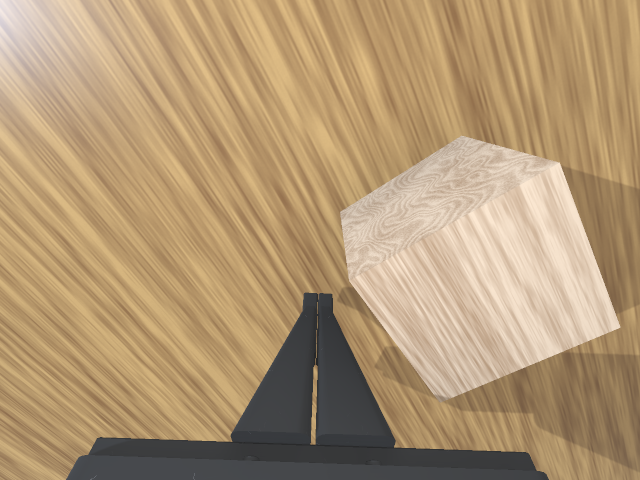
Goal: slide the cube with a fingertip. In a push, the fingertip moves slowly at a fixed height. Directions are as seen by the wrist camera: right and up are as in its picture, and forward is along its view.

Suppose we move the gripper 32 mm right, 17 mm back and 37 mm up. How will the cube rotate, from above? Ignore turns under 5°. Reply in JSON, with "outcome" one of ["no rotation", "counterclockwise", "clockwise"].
{"outcome": "clockwise"}
